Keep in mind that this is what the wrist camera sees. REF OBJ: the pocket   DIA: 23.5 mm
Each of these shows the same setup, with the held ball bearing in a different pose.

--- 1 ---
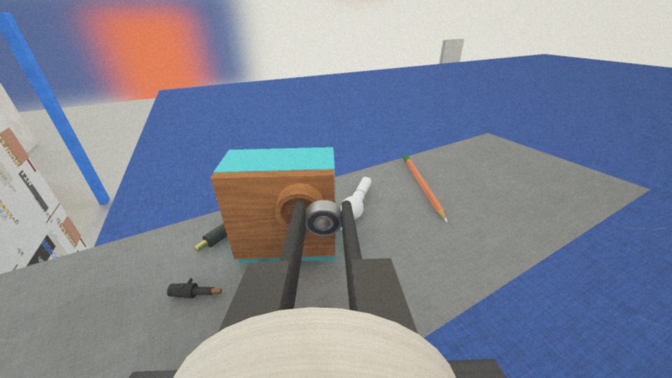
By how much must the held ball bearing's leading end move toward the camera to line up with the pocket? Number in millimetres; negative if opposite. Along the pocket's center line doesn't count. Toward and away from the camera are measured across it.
-3

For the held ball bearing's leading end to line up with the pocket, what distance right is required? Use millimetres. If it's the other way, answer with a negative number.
-16

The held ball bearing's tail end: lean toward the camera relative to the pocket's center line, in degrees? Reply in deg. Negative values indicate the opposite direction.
-6
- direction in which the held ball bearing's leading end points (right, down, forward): [-0.03, -0.62, 0.78]

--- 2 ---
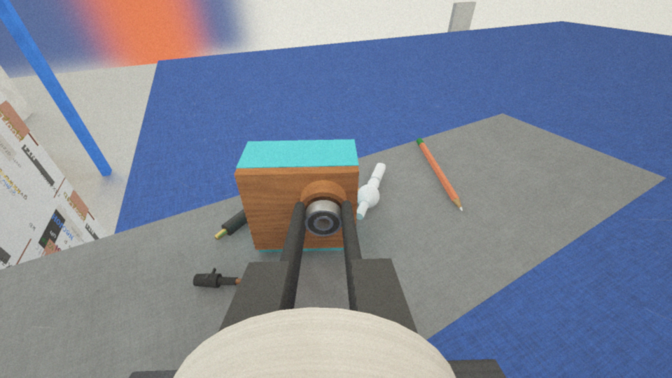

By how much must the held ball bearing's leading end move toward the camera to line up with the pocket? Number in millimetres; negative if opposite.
0

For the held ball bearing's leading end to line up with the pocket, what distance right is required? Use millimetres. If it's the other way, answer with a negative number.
0

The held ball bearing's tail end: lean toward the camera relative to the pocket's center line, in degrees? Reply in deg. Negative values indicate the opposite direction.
0
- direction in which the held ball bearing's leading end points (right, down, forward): [-0.03, -0.62, 0.78]

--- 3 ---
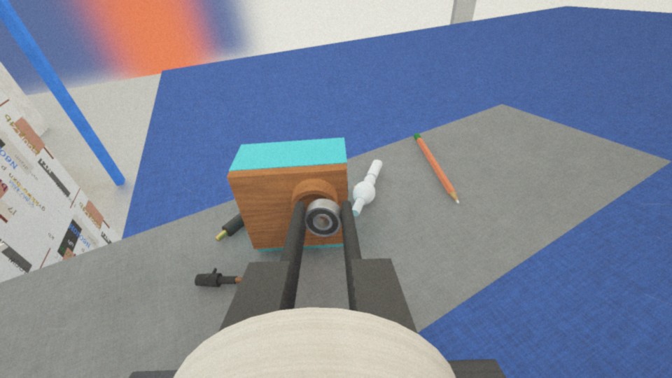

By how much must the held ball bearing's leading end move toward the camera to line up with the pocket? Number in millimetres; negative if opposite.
-3

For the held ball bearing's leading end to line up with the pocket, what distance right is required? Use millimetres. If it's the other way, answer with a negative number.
-7

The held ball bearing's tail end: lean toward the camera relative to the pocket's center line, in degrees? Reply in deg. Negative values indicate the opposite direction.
6
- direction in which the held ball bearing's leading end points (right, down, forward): [0.11, -0.52, 0.85]

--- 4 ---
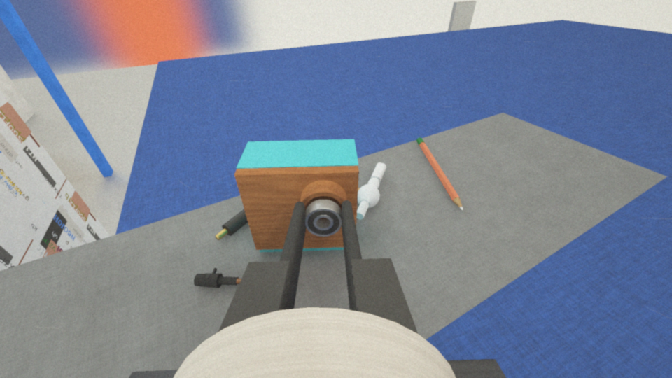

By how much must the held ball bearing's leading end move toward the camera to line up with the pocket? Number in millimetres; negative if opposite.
0

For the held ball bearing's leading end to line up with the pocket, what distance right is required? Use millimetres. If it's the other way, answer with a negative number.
0

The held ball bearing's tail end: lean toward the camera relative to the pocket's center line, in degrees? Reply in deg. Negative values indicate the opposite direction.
4
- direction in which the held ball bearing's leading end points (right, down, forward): [-0.03, -0.56, 0.83]

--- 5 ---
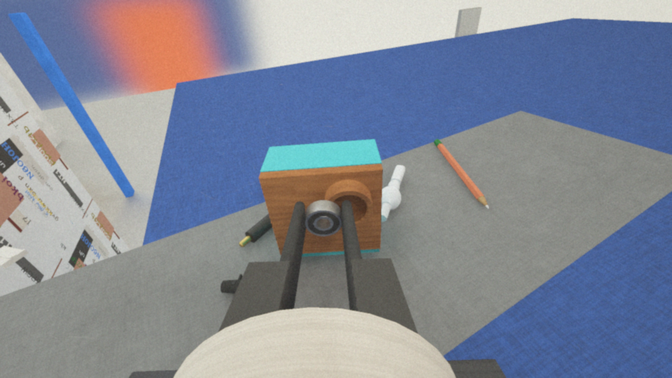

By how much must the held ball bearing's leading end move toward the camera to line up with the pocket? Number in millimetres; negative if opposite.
1

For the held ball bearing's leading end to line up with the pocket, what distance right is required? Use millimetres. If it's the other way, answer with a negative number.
16

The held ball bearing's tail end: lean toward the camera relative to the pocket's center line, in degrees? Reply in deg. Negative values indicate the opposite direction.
-3
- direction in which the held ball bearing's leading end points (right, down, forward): [-0.03, -0.62, 0.78]

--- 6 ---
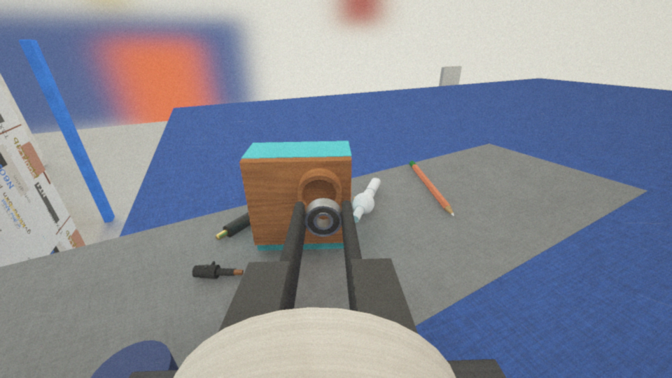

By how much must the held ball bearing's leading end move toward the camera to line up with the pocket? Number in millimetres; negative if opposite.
2

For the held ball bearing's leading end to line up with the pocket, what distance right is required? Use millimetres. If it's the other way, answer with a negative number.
-3

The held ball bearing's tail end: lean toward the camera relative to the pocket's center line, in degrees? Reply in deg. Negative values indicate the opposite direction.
0
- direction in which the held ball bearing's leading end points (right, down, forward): [-0.03, -0.46, 0.89]
